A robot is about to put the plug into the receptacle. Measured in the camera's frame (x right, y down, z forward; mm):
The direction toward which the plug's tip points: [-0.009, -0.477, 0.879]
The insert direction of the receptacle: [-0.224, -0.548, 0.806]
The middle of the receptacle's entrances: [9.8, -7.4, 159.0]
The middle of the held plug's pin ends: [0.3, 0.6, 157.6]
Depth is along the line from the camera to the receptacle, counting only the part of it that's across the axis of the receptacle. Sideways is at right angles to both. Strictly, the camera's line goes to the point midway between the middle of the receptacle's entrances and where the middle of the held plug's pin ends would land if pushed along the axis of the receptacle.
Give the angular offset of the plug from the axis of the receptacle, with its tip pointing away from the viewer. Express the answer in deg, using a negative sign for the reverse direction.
10.0
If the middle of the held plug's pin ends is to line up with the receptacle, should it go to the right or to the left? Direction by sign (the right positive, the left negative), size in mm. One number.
12
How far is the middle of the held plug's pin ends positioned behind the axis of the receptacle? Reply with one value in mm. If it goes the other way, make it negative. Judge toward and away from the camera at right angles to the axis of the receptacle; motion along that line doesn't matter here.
1
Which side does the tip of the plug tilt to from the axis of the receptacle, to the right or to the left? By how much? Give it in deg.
right, 9.3°
